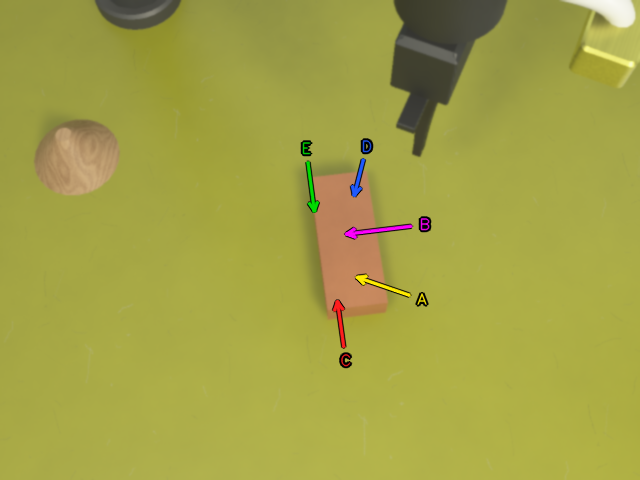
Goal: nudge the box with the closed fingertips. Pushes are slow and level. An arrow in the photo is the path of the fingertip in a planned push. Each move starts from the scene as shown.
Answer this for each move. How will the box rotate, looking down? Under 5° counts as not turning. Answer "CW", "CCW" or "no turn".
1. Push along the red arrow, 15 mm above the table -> no turn
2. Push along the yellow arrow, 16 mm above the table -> CW
